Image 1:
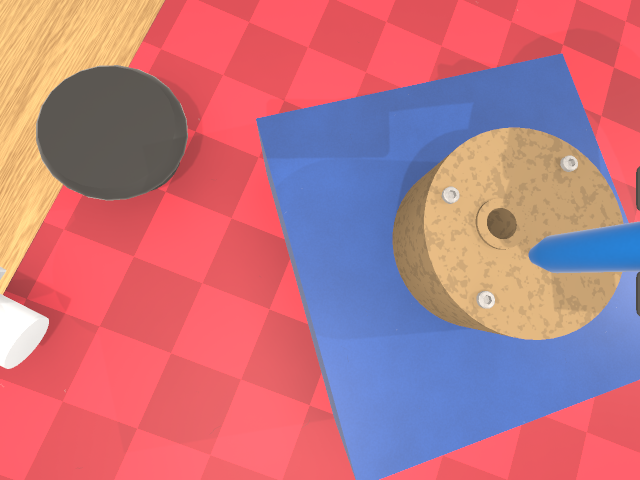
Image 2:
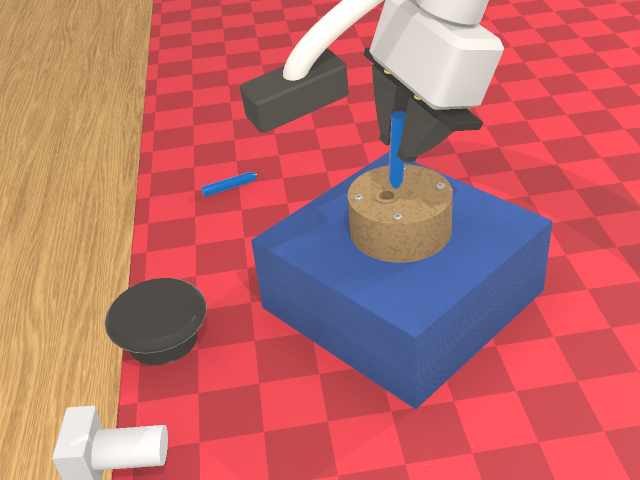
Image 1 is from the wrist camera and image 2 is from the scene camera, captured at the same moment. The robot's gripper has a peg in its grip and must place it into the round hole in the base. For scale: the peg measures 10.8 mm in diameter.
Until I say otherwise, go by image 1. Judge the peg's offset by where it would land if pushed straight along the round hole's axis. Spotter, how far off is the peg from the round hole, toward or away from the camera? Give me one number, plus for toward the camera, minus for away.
+3 mm
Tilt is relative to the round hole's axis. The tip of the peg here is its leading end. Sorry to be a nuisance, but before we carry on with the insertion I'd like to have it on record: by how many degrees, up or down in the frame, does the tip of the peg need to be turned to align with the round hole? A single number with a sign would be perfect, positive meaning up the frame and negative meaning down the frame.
-2.3°
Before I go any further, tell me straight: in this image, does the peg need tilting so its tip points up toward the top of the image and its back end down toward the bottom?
No
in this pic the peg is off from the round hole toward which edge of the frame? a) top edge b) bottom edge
b
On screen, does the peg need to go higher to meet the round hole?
Yes
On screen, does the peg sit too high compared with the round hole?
No
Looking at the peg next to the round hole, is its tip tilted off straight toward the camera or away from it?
Its tip is tilted off toward the camera.
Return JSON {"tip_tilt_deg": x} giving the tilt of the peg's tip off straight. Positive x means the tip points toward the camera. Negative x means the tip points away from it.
{"tip_tilt_deg": 2.9}
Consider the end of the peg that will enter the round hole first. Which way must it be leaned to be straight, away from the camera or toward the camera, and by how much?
Away from the camera, 2.9°
